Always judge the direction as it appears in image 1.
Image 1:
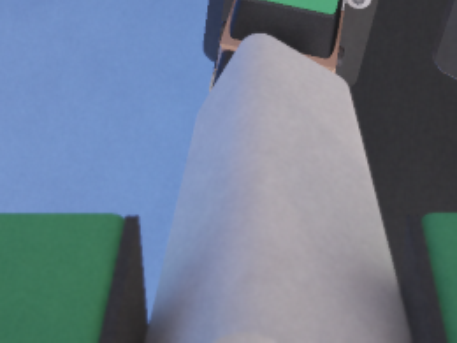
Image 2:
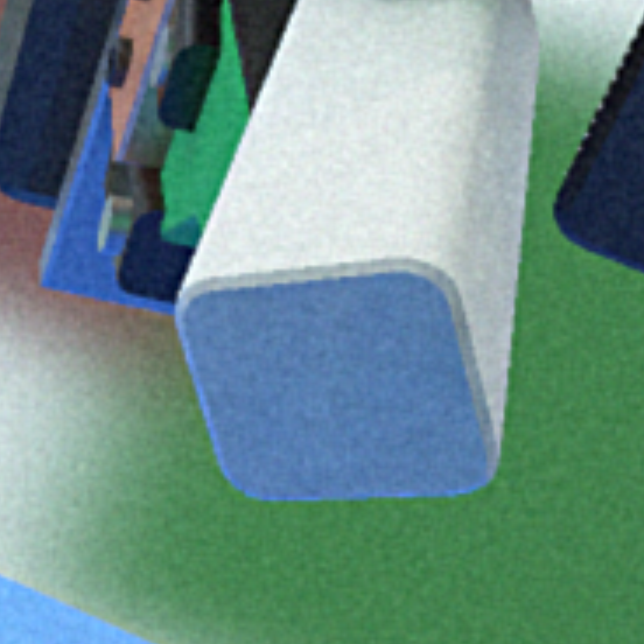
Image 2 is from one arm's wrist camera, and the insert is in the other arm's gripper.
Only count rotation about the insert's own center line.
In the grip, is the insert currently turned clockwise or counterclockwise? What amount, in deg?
31° clockwise
